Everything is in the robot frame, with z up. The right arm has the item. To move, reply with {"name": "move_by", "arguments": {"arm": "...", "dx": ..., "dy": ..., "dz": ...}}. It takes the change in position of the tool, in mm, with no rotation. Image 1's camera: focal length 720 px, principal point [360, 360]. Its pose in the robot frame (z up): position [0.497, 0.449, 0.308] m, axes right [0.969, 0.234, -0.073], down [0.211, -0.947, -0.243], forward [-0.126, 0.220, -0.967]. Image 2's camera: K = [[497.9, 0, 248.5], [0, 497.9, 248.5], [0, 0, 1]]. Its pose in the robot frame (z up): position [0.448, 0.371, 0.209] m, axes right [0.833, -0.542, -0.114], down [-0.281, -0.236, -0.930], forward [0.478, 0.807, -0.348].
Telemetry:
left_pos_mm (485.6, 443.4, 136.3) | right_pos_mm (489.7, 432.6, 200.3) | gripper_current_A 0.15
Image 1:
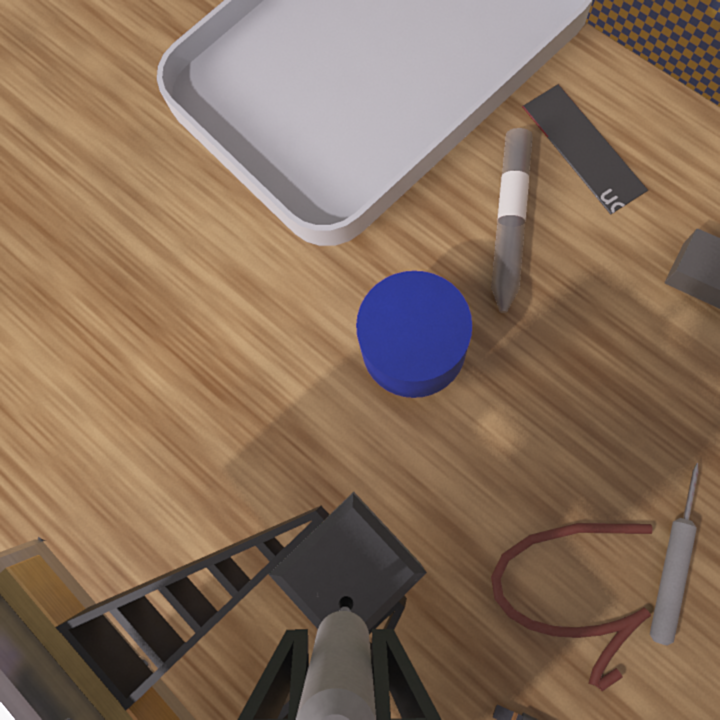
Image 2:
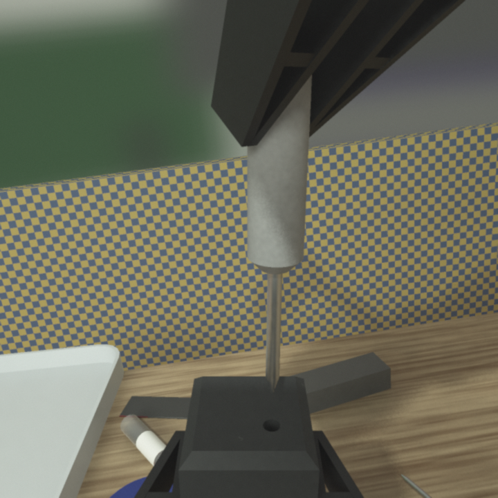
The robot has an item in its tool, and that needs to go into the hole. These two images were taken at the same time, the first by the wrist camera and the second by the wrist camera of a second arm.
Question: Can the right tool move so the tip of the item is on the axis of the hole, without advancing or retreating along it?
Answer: {"name": "move_by", "arguments": {"arm": "right", "dx": 0.1, "dy": 0.0, "dz": 0.0}}
